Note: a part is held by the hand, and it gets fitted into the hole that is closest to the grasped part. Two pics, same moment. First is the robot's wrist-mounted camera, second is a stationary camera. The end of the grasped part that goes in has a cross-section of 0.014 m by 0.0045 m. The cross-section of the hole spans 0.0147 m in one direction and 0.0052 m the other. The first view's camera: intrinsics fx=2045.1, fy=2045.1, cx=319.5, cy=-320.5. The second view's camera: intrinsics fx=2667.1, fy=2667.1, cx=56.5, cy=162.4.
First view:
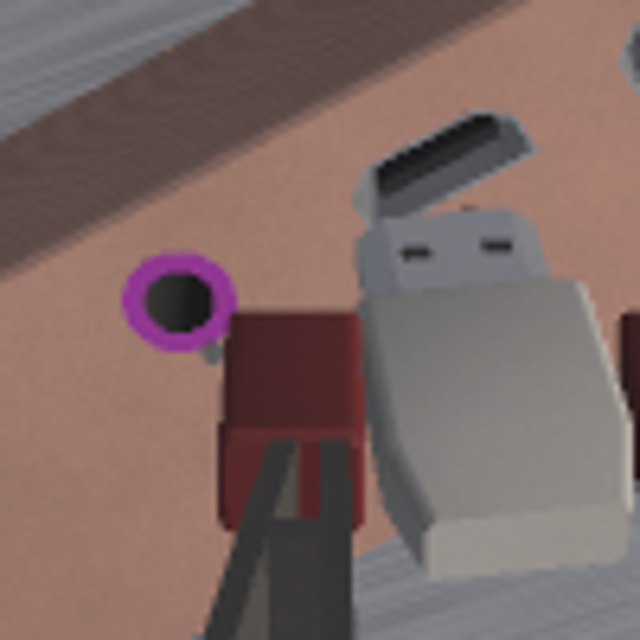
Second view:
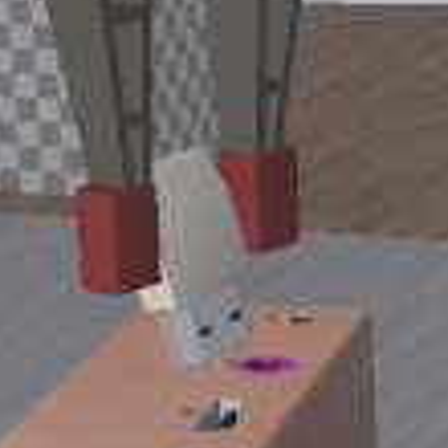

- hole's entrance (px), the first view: (438, 166)
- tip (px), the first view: (444, 232)
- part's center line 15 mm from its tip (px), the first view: (484, 380)
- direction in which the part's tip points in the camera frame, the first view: [-0.14, -0.47, 0.87]
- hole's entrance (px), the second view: (223, 415)
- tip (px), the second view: (218, 351)
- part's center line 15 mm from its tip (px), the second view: (188, 254)
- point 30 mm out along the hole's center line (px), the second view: (212, 214)
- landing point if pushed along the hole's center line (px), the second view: (222, 414)
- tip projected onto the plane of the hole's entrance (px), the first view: (437, 169)

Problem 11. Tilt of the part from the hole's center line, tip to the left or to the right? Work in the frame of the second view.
right

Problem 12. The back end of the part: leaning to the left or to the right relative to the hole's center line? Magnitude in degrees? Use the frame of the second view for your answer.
14.0 degrees left

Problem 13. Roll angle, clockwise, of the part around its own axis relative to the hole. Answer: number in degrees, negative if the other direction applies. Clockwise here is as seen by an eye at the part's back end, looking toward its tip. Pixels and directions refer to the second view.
+30.6

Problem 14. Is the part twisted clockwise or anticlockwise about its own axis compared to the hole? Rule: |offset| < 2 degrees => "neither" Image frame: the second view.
clockwise

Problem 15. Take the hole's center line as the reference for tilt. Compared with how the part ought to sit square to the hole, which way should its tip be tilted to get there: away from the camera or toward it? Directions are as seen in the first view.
Away from the camera

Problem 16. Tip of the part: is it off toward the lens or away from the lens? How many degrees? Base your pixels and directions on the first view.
Toward the lens, 12.9°

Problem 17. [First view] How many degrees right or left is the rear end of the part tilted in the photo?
6.4° right.
